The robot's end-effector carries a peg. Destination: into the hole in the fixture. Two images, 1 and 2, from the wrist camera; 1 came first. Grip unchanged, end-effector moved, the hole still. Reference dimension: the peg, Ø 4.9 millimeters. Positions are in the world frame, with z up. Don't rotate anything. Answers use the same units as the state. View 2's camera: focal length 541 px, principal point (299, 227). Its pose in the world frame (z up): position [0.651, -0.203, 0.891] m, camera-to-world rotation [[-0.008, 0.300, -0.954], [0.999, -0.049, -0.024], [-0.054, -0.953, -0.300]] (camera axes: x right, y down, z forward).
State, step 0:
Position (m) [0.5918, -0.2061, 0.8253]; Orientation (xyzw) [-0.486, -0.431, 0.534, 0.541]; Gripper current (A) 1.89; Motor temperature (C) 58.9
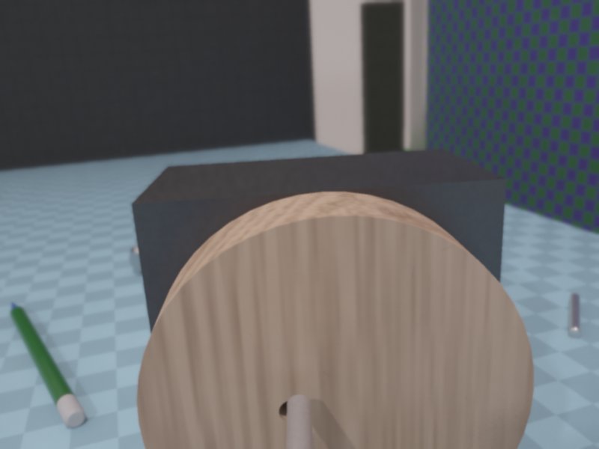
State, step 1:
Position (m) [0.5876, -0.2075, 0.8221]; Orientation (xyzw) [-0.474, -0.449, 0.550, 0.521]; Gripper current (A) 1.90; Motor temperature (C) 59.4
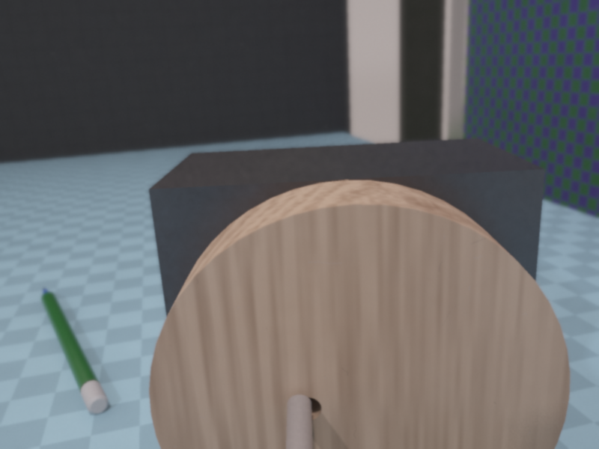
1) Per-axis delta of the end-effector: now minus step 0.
[-0.0042, -0.0014, -0.0032]
